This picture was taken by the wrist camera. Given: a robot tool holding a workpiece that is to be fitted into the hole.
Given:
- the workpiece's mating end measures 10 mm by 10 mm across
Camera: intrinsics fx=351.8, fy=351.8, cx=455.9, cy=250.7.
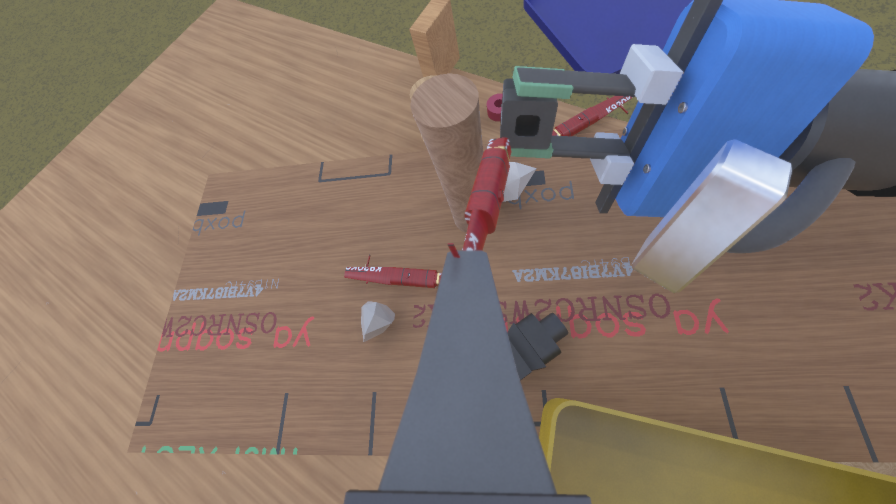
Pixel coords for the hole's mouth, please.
[527, 126]

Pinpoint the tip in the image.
[500, 146]

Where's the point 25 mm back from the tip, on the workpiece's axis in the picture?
[491, 180]

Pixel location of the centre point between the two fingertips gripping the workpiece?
[466, 268]

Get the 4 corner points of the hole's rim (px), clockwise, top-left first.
[516, 115], [540, 115], [537, 136], [514, 136]

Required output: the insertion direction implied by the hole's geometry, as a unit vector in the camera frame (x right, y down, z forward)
[0.10, -0.76, 0.64]

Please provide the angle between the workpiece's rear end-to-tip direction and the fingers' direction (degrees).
14.3

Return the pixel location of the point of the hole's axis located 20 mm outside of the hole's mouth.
[528, 149]

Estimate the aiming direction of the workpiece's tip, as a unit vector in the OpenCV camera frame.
[0.24, -0.79, 0.56]

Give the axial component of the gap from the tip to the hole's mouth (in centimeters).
0.95

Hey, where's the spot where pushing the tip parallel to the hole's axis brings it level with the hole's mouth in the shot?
[500, 135]

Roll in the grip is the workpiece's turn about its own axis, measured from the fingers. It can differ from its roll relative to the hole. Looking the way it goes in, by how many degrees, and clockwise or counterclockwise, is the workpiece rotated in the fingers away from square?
It's rotated 15.5° counterclockwise away from square.

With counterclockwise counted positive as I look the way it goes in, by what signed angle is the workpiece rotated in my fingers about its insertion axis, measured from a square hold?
15.5°

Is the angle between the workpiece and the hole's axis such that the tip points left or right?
Right

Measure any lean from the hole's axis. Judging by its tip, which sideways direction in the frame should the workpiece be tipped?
Left

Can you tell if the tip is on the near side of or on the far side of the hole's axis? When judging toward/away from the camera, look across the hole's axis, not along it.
Far side

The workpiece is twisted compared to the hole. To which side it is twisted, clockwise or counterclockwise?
Counterclockwise

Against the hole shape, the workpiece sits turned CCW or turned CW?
CCW

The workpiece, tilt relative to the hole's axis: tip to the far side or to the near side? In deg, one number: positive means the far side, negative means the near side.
-3.3

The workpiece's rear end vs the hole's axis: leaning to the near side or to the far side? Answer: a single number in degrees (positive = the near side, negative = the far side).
-3.3

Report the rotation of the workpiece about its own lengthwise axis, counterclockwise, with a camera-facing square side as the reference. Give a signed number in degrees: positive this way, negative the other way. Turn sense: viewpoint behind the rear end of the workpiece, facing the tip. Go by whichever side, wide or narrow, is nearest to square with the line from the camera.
24.9

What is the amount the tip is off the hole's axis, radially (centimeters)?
1.39
